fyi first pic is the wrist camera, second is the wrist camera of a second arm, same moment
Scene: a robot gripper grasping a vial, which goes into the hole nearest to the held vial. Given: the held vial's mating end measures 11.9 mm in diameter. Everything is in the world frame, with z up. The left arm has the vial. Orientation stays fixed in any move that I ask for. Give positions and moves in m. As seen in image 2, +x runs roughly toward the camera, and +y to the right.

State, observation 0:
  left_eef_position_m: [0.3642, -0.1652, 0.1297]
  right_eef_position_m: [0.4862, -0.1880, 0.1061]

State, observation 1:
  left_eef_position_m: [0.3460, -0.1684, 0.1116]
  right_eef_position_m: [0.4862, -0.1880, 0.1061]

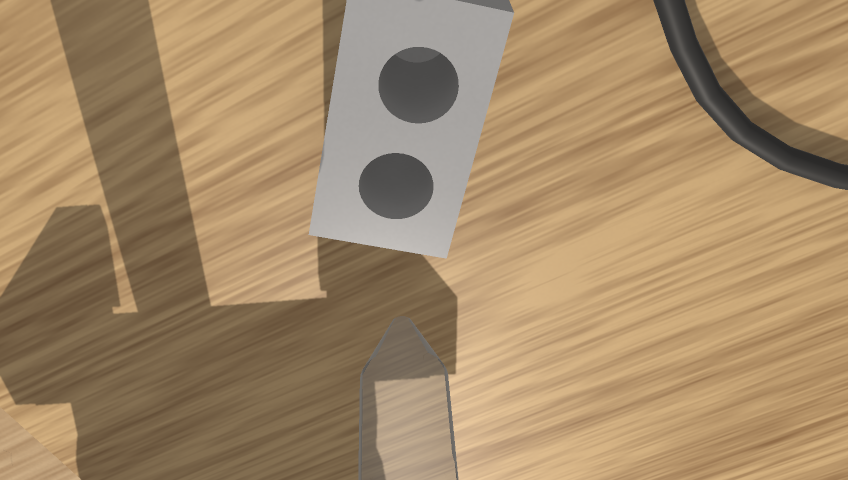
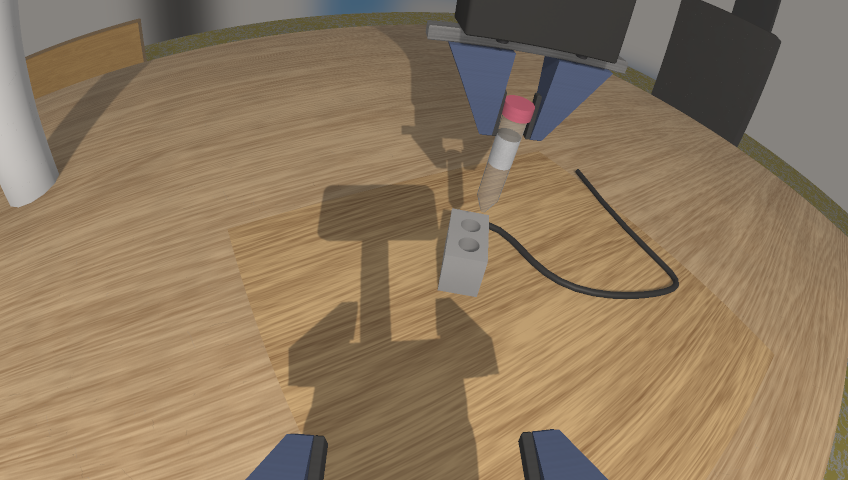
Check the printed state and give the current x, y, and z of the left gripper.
[0.3460, -0.1684, 0.1116]
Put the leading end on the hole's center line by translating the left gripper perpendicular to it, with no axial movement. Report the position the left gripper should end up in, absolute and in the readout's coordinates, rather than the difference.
[0.3405, -0.1707, 0.1116]
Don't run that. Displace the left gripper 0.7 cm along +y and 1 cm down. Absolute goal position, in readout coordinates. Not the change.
[0.3460, -0.1614, 0.1016]
